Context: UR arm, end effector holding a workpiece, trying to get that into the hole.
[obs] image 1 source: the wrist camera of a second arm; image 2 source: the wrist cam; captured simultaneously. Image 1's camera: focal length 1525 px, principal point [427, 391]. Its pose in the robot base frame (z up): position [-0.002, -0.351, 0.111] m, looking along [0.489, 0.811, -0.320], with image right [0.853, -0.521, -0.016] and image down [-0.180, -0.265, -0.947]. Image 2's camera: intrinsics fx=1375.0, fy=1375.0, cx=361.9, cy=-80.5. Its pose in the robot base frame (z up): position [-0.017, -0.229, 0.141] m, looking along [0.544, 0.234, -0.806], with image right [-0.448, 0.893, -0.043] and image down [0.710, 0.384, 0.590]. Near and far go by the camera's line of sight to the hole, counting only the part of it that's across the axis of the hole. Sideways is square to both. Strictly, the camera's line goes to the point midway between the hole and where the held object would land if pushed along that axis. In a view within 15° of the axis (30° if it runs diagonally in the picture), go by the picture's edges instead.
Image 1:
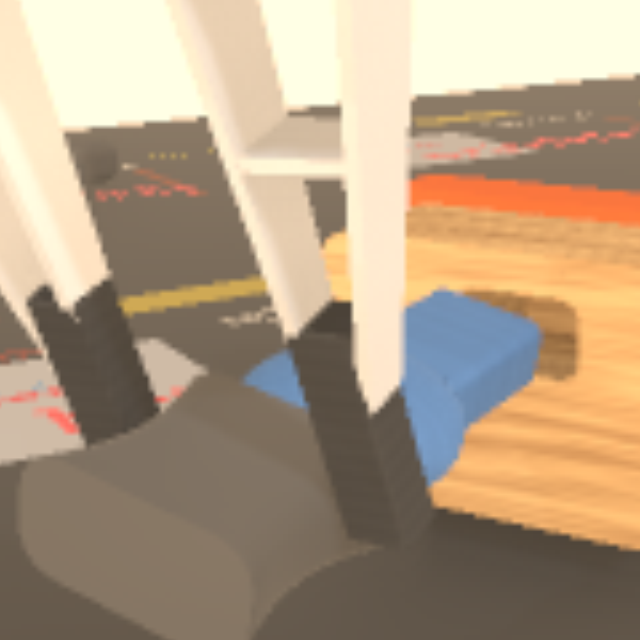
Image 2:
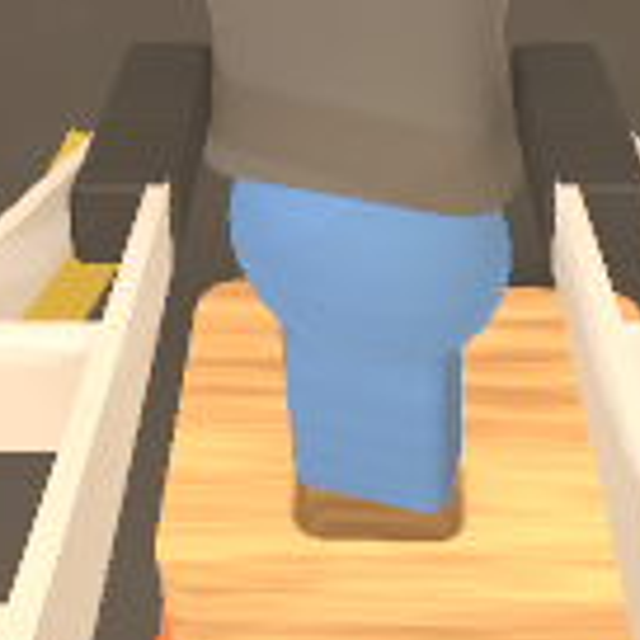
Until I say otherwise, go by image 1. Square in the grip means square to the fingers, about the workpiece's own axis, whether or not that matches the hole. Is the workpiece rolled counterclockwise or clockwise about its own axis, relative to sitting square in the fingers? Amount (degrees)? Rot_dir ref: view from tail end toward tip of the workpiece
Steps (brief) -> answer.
Across its tip, its midline runs from [433, 315] to [537, 356]
Square in the fingers, that would run from [432, 330] to [538, 340]
So it's rolled about 16° clockwise
So: clockwise, 16°

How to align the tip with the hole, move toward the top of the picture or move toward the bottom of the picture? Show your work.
Tip at [484, 335], hole at [514, 335]
Gap along the axis ≈ 10.1 mm
Pushed straight in, it lands at [515, 319]
Its miss has a component of 13.9 px toward the top of the picture
Scale that way ≈ 6.19 px/mm
Offset = 13.9 / 6.19 = 2.2 mm
So: down

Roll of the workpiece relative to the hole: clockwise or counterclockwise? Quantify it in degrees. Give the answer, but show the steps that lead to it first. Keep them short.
Across its tip, its midline runs from [433, 315] to [537, 356]
Matched to the hole, that would run from [432, 327] to [538, 343]
So it's rolled about 13° clockwise
So: clockwise, 13°

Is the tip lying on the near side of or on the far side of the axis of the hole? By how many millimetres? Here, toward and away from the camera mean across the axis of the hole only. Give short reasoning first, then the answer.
Image 1: tip at [484, 335], hole at [514, 335]
Image 2: tip at [377, 462], hole at [379, 488]
Let g be the gap along the axis, d the offset away from image 1's camera, and s the offset downward in image 1
s ≈ -2.2 mm
In image 1 it looks 4.1 mm out along the axis: 0.53 g + 0.85 d + 0.01 s = 4.1
In image 2 it looks -0.2 mm across the axis (right is positive): 0.87 d - 0.49 s = -0.2
Solving: g = 10.1 mm, d = -1.5 mm
So: near side, 1.5 mm
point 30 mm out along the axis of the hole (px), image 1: [417, 387]
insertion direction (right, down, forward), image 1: [0.52, -0.28, 0.81]
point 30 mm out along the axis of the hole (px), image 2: [378, 344]
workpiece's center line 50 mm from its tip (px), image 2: [364, 167]
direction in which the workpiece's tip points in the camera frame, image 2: [0.03, 0.83, 0.55]
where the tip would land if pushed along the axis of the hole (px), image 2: [378, 508]

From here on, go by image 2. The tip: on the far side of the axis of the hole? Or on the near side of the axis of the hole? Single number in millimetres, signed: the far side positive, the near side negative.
-2.7

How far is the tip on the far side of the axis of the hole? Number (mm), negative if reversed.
-2.7

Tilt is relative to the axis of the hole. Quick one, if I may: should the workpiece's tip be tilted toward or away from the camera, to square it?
Away

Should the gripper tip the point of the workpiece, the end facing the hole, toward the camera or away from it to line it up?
Away from it
